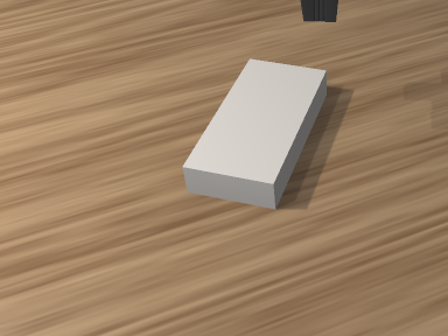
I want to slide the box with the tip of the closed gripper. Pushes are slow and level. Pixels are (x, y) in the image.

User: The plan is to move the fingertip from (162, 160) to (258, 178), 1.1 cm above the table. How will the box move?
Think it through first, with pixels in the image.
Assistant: In the image, it goes mostly right.
The center of mass is at (261, 127).
The push's line passes below the center of mass.
Pushing right, below the center of mass, turns it counterclockwise.
Answer: It slides, and turns counterclockwise by about 40° (seen from above).
